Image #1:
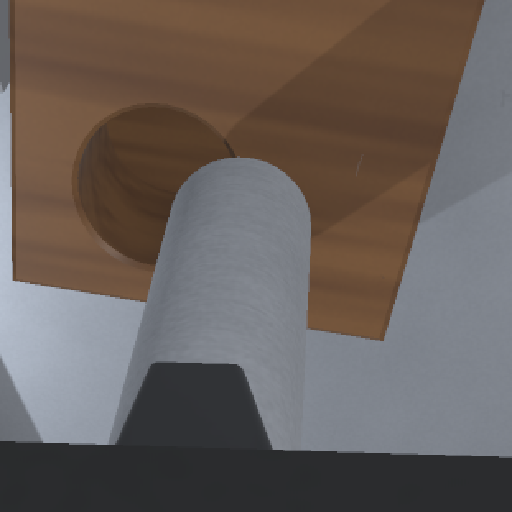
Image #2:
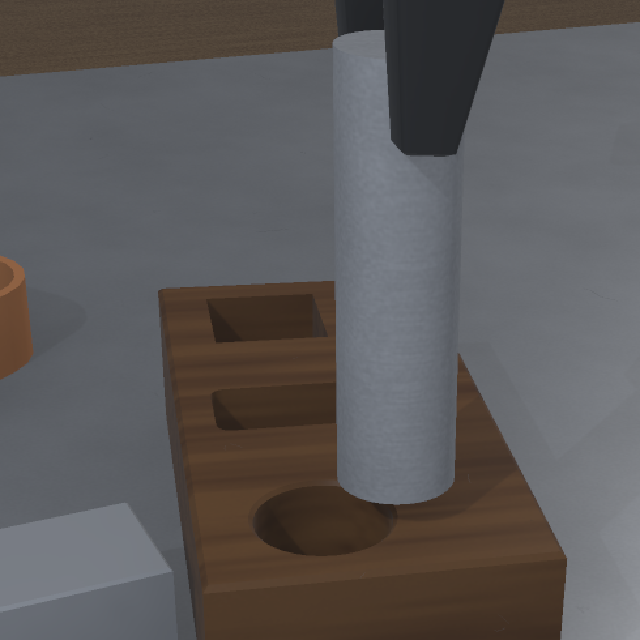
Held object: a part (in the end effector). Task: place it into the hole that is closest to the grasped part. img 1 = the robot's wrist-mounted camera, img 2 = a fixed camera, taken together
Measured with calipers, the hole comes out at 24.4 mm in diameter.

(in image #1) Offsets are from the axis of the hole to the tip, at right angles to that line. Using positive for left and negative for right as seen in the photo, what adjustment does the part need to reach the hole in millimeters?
+12.7 mm
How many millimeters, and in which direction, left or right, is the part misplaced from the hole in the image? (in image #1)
12.7 mm, right
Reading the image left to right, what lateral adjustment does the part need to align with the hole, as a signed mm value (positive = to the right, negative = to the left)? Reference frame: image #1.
-12.7 mm
